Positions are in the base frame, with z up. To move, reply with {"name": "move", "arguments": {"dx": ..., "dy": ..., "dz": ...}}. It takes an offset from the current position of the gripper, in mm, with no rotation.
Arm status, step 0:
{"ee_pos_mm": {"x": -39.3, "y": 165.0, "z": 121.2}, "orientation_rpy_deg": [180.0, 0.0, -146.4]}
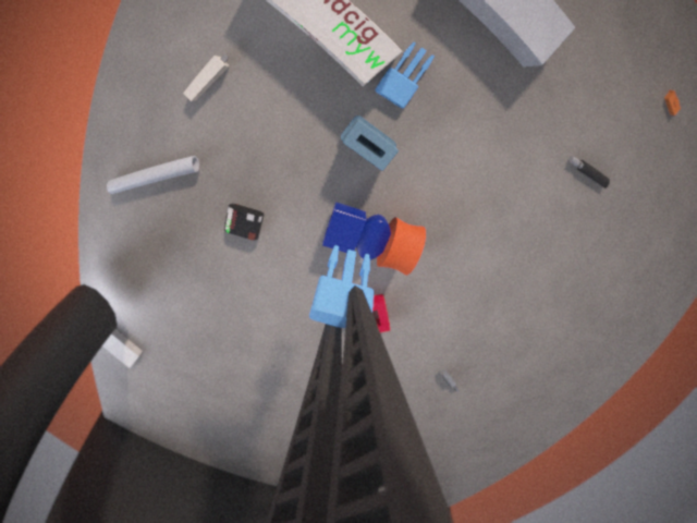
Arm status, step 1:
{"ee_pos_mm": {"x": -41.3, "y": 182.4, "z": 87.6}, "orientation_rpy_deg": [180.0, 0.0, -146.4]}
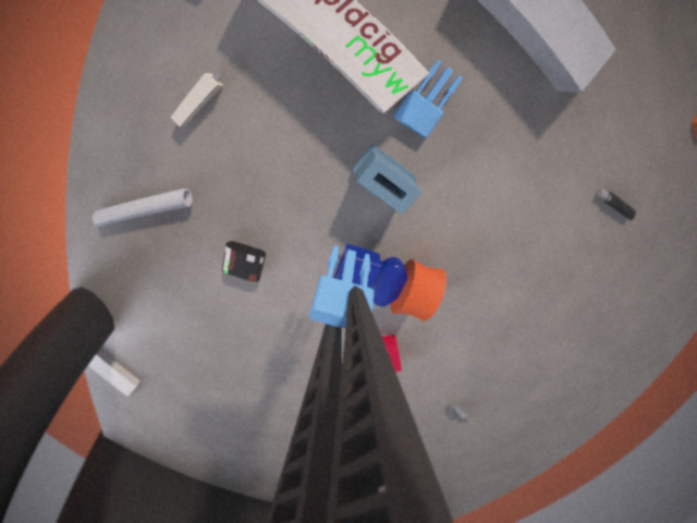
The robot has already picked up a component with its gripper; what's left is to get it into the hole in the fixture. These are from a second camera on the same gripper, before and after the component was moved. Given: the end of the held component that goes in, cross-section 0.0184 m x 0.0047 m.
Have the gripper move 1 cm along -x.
{"name": "move", "arguments": {"dx": -10.0, "dy": 0.0, "dz": 0.0}}
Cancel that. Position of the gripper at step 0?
{"x": -39.3, "y": 165.0, "z": 121.2}
